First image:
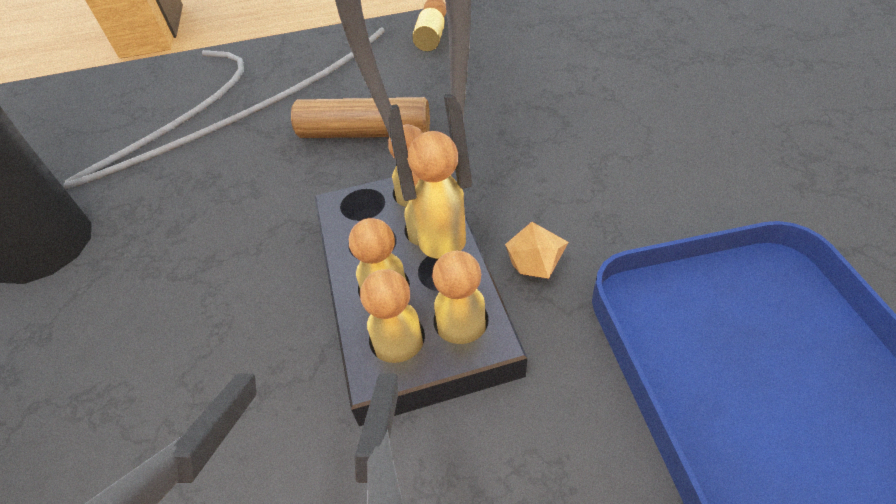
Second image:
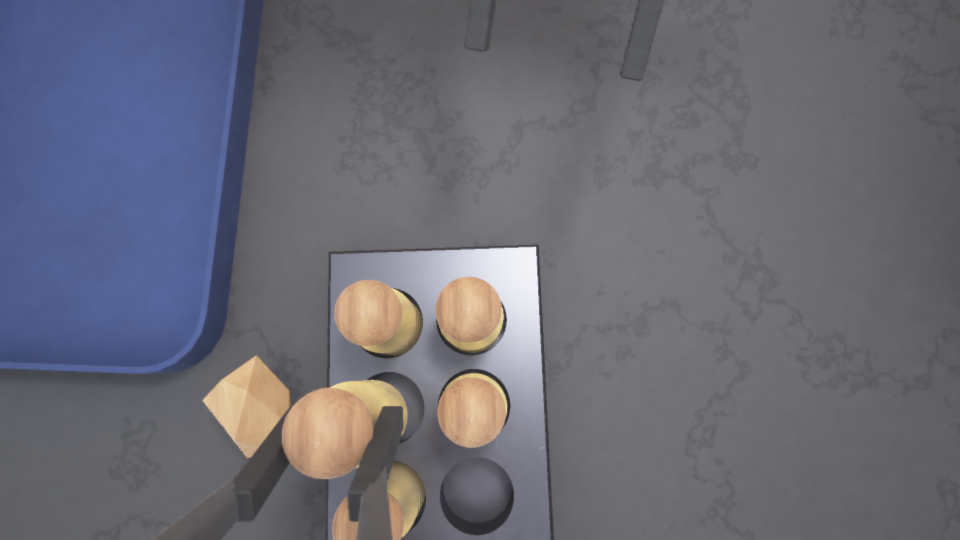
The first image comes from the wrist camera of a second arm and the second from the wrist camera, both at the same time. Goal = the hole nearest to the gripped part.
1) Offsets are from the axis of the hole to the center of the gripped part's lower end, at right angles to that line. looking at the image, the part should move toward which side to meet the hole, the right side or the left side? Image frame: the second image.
the right side
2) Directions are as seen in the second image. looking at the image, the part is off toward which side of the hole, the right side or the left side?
the left side
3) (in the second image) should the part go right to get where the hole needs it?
yes
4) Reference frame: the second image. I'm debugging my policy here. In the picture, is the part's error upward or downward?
Downward
